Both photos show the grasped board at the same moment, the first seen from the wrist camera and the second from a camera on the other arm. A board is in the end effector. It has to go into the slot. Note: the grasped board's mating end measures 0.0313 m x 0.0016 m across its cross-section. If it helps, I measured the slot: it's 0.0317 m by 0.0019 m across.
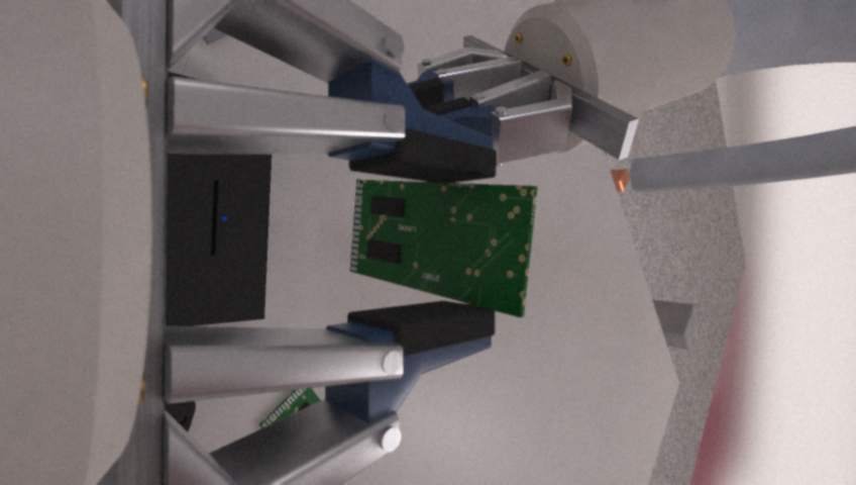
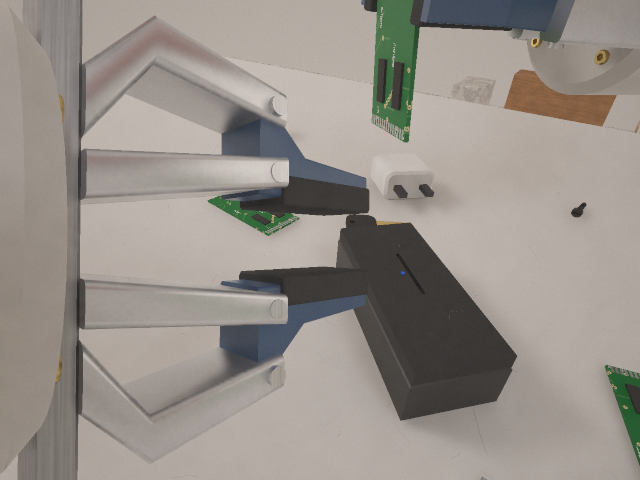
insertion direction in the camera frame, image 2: [-0.05, 0.83, 0.56]
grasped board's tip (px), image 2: [388, 131]
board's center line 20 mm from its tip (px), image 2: [392, 75]

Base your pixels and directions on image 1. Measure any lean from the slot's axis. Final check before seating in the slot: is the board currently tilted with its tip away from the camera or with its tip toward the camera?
It is tilted with its tip 2° toward the camera.

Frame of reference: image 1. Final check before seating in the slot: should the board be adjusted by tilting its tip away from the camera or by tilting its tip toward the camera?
It should be adjusted by tilting its tip 2° away from the camera.

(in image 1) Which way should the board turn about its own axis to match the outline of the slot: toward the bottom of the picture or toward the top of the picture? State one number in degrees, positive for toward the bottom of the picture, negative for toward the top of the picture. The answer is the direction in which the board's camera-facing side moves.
-1
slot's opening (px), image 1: [214, 218]
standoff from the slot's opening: 70.9 mm
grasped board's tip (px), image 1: [354, 225]
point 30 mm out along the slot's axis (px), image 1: [242, 217]
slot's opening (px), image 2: [409, 272]
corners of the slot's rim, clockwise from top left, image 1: [213, 180], [218, 180], [215, 255], [210, 255]

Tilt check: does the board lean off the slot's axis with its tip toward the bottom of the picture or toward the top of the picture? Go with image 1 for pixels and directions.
up

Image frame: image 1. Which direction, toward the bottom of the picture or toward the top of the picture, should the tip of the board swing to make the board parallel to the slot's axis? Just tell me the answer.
down
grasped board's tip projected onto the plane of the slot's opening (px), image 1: [266, 225]
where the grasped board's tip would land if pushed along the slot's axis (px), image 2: [366, 274]
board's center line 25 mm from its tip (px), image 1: [404, 233]
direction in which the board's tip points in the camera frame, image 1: [-0.73, -0.12, 0.67]
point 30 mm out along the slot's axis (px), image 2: [421, 220]

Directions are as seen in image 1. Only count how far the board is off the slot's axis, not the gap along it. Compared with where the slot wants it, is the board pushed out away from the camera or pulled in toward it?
Pushed out

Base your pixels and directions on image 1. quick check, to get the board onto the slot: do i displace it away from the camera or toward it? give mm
toward the camera, 21.8 mm

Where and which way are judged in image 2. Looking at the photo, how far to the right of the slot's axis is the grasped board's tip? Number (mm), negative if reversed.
-20.2

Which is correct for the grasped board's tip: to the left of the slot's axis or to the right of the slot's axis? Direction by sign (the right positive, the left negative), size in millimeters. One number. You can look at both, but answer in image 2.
-20.2
